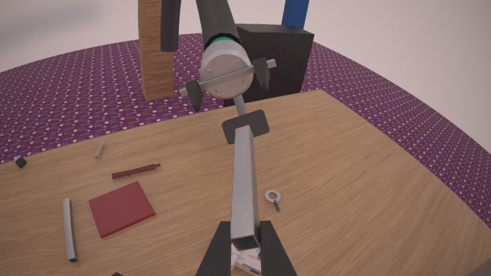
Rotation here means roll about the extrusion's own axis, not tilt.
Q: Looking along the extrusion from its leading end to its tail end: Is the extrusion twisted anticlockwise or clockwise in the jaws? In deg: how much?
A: 19° clockwise
